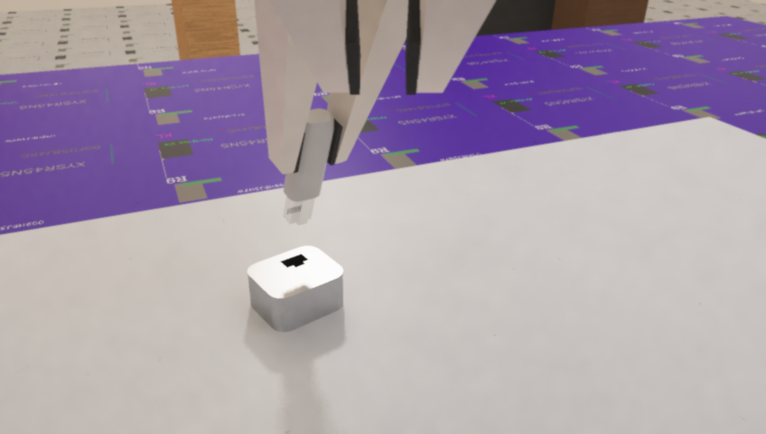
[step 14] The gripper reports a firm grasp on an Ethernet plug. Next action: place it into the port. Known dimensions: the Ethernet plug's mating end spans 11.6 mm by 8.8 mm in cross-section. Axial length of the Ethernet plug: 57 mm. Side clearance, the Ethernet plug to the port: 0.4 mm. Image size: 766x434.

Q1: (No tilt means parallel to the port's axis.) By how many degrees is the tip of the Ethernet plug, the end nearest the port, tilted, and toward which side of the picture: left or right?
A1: 11° to the left

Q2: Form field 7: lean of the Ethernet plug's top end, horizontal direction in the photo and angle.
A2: Right, 11°

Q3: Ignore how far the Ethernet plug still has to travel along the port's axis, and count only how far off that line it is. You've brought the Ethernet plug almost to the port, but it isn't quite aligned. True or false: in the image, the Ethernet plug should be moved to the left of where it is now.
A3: True

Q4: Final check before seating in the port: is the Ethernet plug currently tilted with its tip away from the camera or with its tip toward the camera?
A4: It is tilted with its tip 12° away from the camera.

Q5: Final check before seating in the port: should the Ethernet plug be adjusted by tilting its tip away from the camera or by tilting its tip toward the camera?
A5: It should be adjusted by tilting its tip 12° toward the camera.

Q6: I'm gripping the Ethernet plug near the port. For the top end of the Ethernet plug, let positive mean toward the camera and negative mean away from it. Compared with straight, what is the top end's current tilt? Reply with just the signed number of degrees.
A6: 12

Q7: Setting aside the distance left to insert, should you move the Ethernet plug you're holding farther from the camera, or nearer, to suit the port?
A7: Nearer

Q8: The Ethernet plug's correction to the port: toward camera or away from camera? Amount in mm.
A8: Toward camera, 4.9 mm.
